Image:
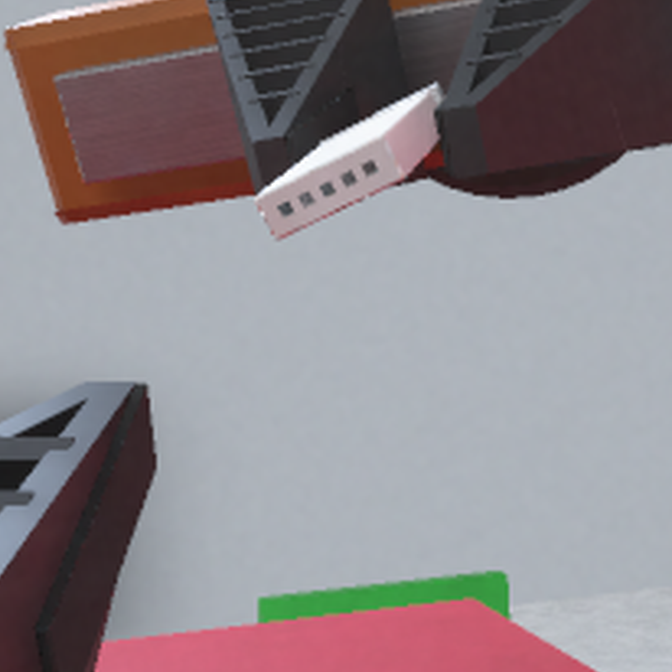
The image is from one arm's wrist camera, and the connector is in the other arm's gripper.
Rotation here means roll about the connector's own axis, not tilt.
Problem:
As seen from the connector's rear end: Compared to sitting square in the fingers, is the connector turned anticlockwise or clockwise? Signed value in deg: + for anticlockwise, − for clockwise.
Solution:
-16
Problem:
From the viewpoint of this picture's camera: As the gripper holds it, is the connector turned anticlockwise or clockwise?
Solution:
Anticlockwise
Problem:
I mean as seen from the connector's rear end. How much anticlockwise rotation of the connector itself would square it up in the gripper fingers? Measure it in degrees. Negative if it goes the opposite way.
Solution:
+16
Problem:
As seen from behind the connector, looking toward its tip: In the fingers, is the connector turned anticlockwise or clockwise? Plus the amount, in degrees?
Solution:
16° clockwise
